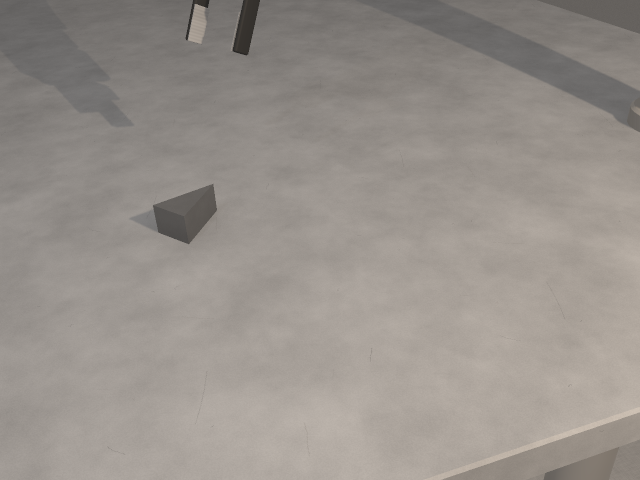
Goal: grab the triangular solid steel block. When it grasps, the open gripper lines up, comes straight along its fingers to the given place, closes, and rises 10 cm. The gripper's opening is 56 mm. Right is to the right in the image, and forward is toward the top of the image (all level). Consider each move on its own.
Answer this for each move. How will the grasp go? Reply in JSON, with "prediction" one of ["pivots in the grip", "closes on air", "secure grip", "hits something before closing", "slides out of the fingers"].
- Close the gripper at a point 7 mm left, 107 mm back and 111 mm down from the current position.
{"prediction": "hits something before closing"}
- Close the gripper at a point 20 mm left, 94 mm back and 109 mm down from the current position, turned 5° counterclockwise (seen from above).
{"prediction": "secure grip"}
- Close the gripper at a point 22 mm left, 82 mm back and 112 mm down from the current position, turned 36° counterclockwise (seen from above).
{"prediction": "secure grip"}
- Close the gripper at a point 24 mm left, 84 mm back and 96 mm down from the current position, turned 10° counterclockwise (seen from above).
{"prediction": "closes on air"}
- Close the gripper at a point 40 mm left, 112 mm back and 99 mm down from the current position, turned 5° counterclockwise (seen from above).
{"prediction": "slides out of the fingers"}
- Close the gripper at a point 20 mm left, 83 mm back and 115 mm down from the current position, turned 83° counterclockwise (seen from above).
{"prediction": "hits something before closing"}
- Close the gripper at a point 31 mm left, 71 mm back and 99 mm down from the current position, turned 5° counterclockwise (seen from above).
{"prediction": "slides out of the fingers"}
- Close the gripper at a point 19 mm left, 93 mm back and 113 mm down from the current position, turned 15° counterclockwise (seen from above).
{"prediction": "secure grip"}
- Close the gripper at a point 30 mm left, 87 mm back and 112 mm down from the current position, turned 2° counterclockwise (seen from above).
{"prediction": "secure grip"}
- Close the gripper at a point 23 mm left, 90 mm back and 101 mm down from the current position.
{"prediction": "slides out of the fingers"}
